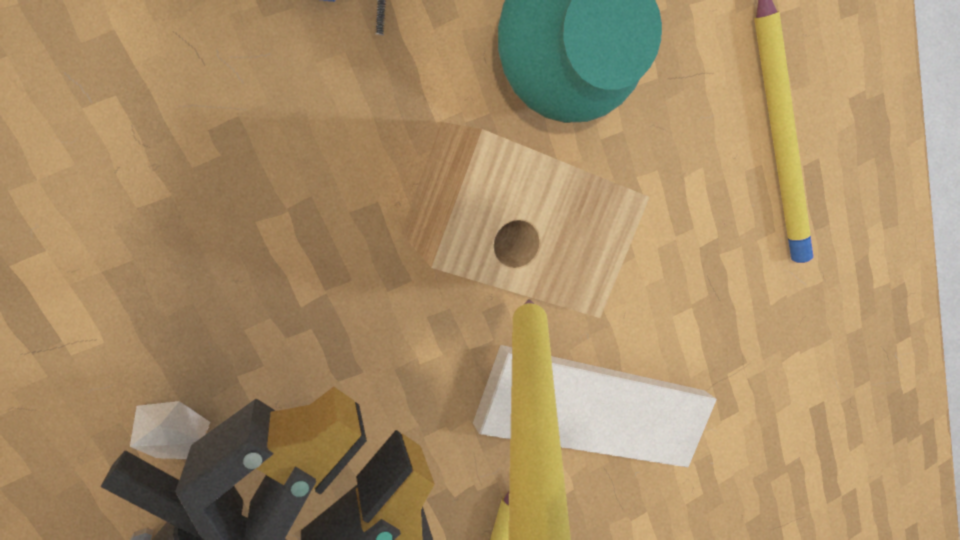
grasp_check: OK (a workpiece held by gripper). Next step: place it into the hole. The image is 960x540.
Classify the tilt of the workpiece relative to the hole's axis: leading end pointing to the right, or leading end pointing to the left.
Right

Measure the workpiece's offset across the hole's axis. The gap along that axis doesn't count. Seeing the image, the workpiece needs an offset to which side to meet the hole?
The right

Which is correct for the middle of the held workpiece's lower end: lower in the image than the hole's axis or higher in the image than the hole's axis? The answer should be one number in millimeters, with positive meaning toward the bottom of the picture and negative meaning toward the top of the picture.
+13

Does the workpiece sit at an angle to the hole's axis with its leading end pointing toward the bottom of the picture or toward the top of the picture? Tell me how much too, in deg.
Up, 4°

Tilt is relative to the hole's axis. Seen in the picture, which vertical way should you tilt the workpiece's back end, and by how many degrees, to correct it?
Up, 4°
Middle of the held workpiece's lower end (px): x=529, y=300
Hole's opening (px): x=517, y=244
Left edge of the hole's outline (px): x=494, y=246
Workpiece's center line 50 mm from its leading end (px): x=533, y=398
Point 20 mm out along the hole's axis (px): x=543, y=261
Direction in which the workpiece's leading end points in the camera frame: [0.05, -0.33, 0.94]
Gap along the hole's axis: 15 mm
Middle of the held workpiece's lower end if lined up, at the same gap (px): x=536, y=256
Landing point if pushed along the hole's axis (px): x=510, y=285
